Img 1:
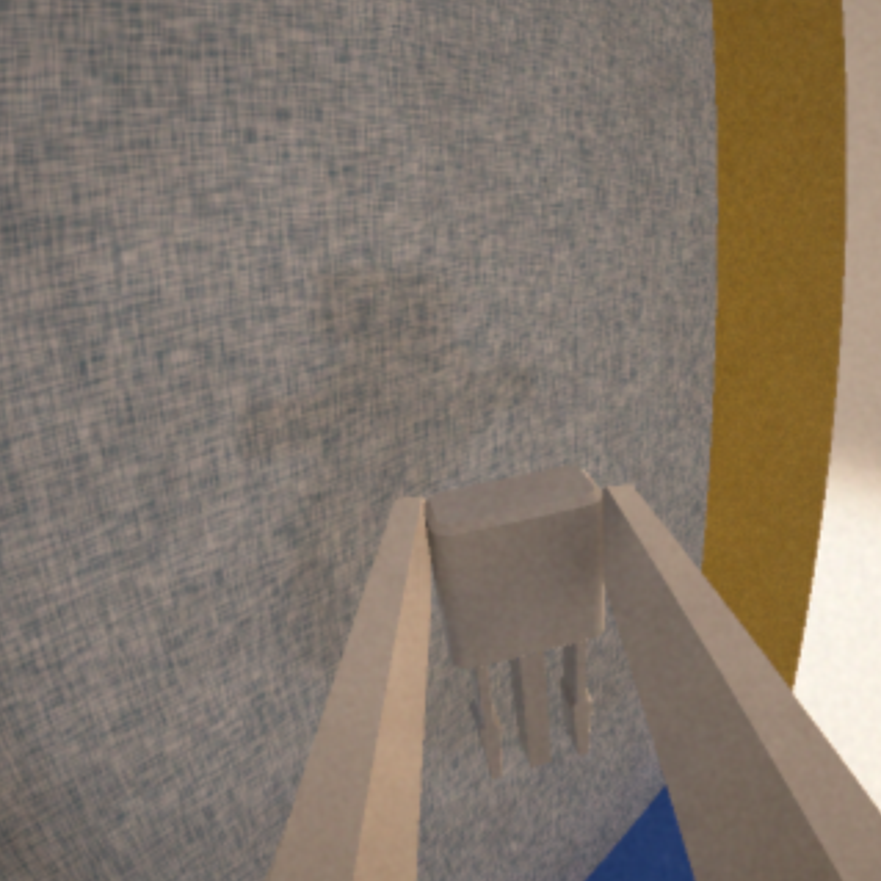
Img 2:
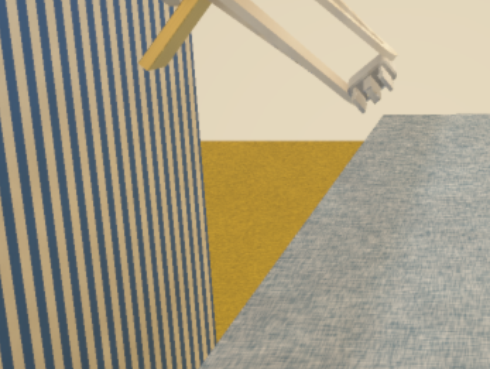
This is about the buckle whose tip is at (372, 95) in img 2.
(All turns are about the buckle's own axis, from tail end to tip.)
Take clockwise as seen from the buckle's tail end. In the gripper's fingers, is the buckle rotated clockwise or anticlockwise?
anticlockwise

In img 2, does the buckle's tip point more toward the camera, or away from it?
toward
